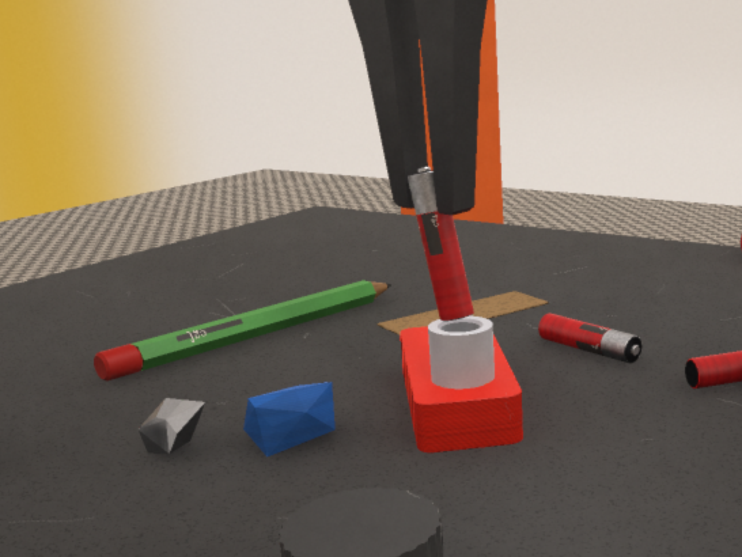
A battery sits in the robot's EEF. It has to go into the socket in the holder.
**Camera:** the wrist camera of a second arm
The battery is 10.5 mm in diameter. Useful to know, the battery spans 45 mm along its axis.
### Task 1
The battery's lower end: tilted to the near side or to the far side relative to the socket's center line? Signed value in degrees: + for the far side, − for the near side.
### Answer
-9
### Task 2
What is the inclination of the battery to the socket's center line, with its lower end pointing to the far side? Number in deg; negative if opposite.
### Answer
-9
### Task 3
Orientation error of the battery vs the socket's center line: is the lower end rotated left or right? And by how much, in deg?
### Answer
right, 9 deg
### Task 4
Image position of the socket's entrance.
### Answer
[460, 325]
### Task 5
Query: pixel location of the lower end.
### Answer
[457, 317]
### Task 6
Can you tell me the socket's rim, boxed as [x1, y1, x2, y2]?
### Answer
[440, 319, 480, 331]
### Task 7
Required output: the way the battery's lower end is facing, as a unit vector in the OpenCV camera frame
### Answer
[0.19, 0.96, 0.20]
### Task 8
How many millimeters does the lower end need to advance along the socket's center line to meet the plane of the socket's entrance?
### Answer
2.8 mm
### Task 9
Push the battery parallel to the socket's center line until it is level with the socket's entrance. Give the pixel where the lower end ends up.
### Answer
[457, 326]
